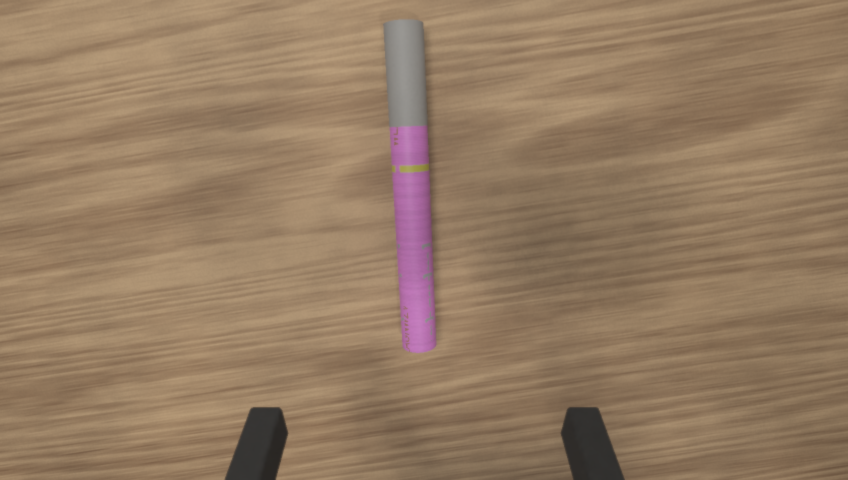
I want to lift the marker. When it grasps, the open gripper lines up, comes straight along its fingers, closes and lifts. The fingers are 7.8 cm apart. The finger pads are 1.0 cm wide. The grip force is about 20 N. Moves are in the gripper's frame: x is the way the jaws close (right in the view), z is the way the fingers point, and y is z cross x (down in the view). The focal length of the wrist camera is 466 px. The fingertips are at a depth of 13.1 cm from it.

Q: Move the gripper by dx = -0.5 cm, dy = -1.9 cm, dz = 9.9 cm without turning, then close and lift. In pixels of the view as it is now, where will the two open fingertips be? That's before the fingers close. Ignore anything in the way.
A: (322, 195) and (502, 195)

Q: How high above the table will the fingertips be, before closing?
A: 0.8 cm

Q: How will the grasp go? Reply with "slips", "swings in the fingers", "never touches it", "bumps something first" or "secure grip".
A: secure grip
